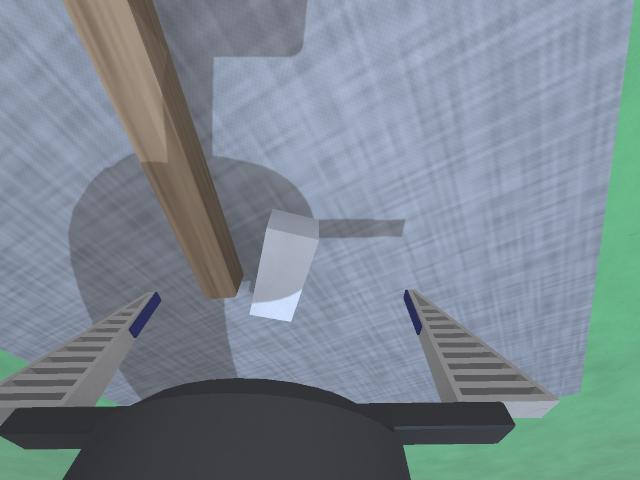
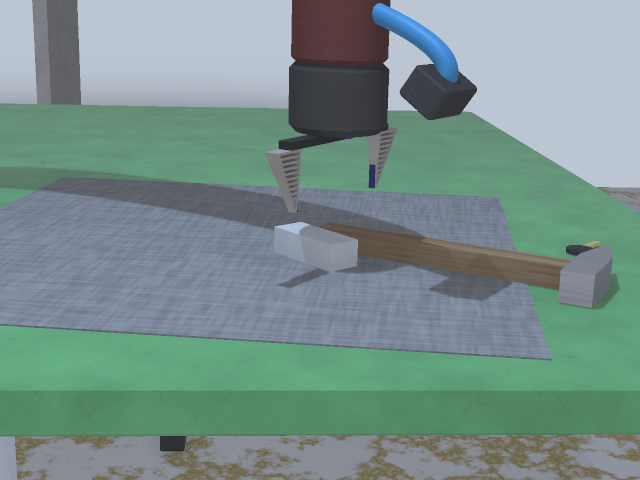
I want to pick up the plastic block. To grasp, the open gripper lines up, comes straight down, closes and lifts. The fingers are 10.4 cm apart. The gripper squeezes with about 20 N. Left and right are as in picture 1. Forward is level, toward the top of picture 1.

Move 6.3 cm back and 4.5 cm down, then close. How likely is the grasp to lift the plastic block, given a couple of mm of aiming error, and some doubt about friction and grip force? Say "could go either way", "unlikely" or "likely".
unlikely

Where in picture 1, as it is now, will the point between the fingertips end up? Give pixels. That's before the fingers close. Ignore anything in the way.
(296, 310)

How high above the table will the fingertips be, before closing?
0.7 cm
